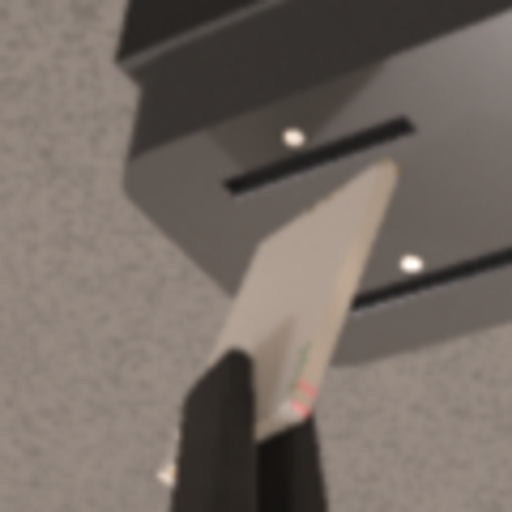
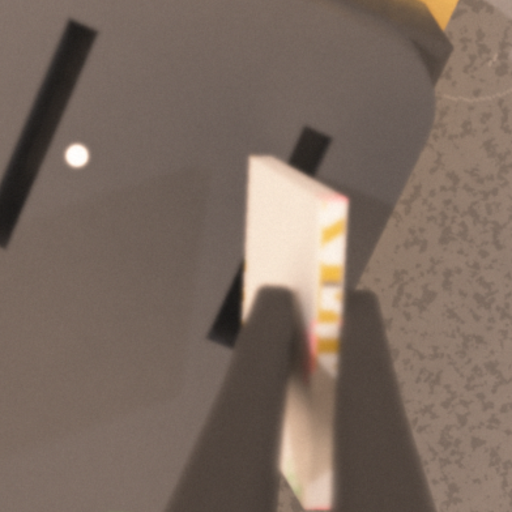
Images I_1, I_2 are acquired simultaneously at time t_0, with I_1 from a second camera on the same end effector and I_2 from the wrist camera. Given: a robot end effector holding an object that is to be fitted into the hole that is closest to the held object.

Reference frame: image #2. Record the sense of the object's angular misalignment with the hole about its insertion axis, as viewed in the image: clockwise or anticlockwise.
anticlockwise

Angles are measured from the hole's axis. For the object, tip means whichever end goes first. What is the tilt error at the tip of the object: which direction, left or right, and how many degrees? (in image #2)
Left, 12°

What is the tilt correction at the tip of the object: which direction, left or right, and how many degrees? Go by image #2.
Right, 12°

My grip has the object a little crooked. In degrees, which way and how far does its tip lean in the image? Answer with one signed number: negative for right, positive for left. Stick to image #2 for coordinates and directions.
12°

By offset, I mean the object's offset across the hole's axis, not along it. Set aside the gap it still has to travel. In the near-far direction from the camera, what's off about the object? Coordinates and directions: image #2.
It's too far from the camera.

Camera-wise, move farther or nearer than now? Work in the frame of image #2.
Nearer

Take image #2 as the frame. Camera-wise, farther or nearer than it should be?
Farther

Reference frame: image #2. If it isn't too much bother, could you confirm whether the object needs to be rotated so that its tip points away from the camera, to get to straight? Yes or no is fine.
No
